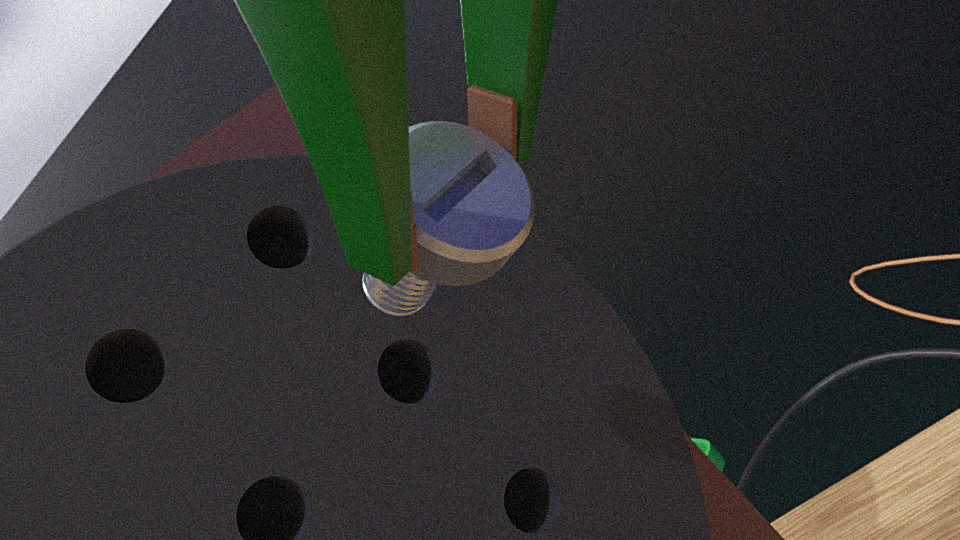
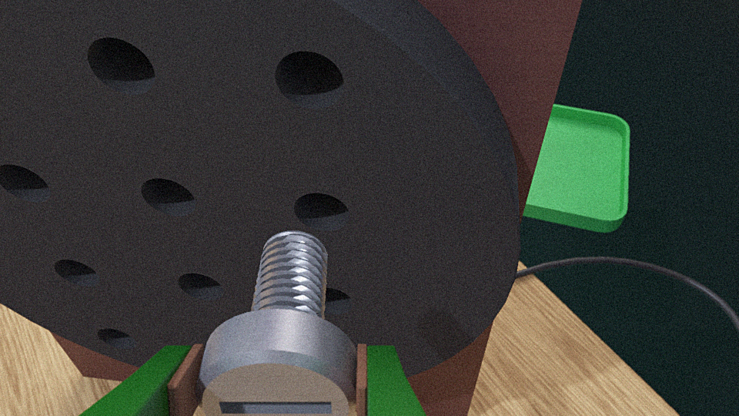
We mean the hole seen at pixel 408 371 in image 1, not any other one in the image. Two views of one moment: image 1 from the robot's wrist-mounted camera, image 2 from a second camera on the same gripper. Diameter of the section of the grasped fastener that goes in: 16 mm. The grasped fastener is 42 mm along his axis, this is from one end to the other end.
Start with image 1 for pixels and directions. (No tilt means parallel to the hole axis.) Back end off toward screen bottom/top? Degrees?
Toward screen top, 12°

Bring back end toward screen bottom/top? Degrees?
Toward screen bottom, 12°

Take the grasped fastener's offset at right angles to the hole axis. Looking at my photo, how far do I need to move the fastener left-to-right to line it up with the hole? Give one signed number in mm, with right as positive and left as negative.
+14.1 mm

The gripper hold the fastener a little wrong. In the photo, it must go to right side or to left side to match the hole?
Right side

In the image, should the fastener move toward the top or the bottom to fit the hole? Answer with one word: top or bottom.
bottom

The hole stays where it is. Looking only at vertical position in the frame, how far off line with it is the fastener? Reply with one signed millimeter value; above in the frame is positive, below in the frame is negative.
+13.3 mm
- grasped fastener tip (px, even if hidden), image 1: [395, 285]
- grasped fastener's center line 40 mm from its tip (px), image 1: [459, 188]
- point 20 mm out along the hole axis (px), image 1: [436, 357]
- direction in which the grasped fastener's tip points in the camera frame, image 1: [-0.37, 0.47, 0.80]
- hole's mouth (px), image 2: [321, 212]
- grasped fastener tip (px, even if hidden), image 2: [295, 253]
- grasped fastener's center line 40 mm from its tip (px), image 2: [276, 400]
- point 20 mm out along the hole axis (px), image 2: [308, 266]
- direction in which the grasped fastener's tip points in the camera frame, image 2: [0.00, -0.63, 0.78]
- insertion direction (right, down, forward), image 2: [0.13, -0.73, 0.67]
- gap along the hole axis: 30.4 mm
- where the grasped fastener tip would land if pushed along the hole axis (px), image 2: [318, 165]
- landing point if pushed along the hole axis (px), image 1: [358, 315]

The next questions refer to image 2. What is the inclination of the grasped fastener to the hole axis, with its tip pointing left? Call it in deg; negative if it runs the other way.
6

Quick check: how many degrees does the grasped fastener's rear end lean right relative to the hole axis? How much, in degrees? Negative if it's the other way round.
6
